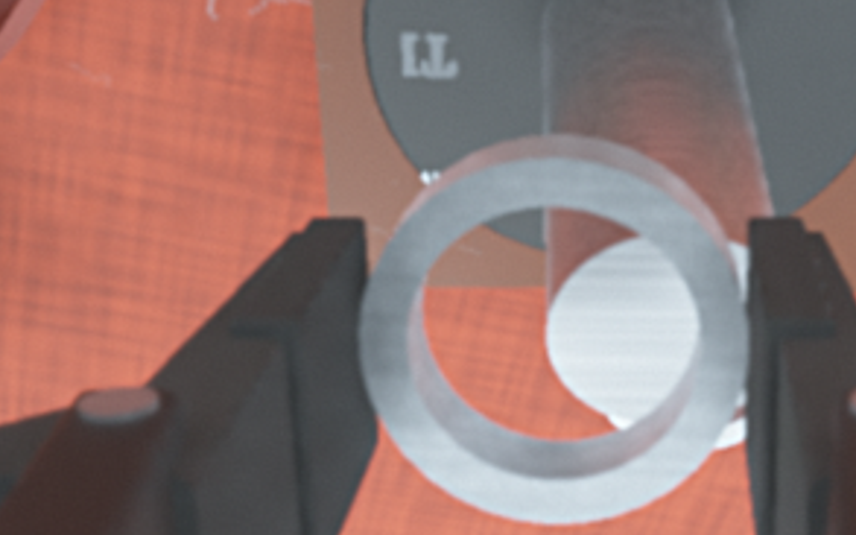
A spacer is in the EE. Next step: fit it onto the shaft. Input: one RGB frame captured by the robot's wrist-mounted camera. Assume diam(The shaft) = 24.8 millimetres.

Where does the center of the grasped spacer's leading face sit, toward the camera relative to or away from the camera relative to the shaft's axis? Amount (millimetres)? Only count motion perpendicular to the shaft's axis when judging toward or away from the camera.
9.7 mm toward
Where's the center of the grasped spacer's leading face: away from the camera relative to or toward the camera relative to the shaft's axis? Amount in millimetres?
9.7 mm toward
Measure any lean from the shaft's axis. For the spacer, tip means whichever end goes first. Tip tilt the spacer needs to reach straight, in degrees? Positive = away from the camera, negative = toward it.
-20°
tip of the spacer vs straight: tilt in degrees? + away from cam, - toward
+20°
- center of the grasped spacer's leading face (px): [560, 313]
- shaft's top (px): [671, 333]
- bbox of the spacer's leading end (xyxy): [379, 134, 743, 479]
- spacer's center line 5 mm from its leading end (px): [557, 331]
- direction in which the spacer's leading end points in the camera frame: [0.00, -0.33, 0.94]
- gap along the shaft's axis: 7.5 mm
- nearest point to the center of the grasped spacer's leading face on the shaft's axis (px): [677, 383]
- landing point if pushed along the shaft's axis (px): [559, 264]
